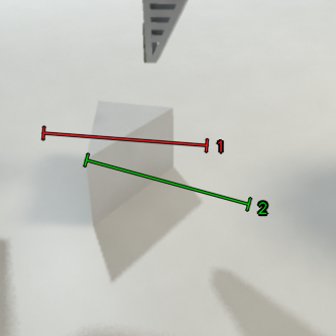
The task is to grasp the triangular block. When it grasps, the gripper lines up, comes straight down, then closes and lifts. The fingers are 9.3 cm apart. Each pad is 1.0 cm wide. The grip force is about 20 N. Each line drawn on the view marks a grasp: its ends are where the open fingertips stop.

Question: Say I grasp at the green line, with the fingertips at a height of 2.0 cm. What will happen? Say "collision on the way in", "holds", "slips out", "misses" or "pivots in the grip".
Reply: holds
